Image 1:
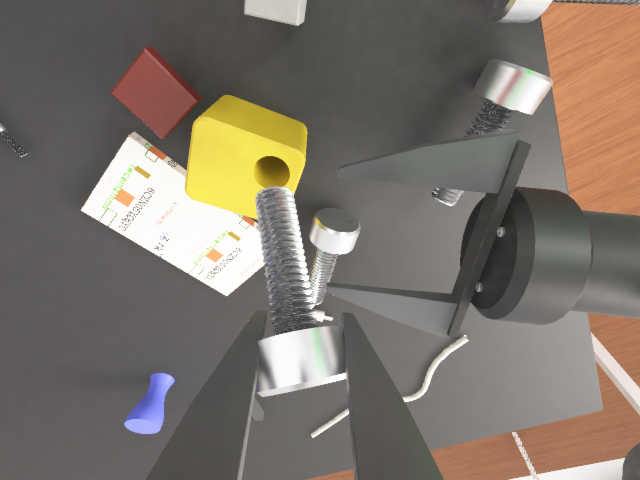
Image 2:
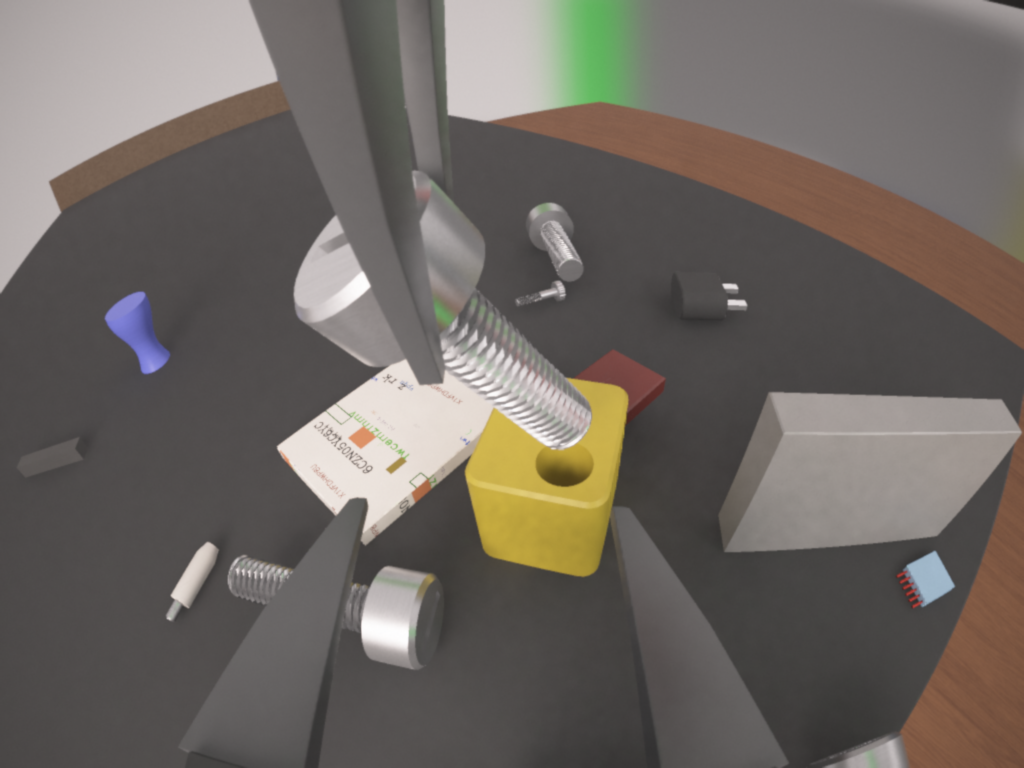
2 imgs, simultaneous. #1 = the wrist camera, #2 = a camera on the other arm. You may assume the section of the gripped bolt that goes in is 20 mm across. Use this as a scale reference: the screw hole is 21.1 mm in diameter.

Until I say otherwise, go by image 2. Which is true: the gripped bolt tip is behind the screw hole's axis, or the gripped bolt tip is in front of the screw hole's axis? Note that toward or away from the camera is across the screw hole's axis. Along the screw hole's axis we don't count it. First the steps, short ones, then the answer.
Image 2: tip at (564, 421), screw hole at (564, 463)
Image 1: tip at (274, 196), screw hole at (271, 173)
Let g be the gap along the axis, d the offset away from image 2's camera, and s the offset to the right in image 2
s ≈ 0.0 mm
In image 2 it looks 13.1 mm out along the axis: 0.62 g + 0.78 d = 13.1
In image 1 it looks 4.2 mm across the axis (right is positive): -0.98 d - 0.19 s = 4.2
Solving: g = 26.5 mm, d = -4.3 mm
Final answer: In front

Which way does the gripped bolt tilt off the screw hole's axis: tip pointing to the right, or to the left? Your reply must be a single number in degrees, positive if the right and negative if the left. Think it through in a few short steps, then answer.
Tip at (564, 421)
50 mm back along its center line: (469, 338)
If it were straight, that would be at (564, 282)
The difference has a component of 93.8 px to the left
At about 4.08 px/mm, that's 93.8 / 4.08 = 23.0 mm
Its rear end leans asin(23.0 / 50) = 27° that way, so its tip points to the right
Final answer: 27

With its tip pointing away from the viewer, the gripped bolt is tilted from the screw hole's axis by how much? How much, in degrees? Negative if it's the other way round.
17
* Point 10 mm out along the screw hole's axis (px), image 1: (269, 181)
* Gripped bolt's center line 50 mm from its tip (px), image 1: (289, 290)
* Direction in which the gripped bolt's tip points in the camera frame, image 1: [-0.20, -0.90, 0.39]
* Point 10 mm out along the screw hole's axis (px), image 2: (564, 445)
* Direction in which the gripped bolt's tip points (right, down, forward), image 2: [0.54, 0.44, 0.72]
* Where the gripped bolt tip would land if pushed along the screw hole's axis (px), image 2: (564, 472)
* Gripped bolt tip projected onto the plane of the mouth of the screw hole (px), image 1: (279, 174)

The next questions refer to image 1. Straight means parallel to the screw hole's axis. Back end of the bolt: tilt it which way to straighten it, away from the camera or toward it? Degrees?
Toward the camera, 26°

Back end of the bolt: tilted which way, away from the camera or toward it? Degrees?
Away from the camera, 26°
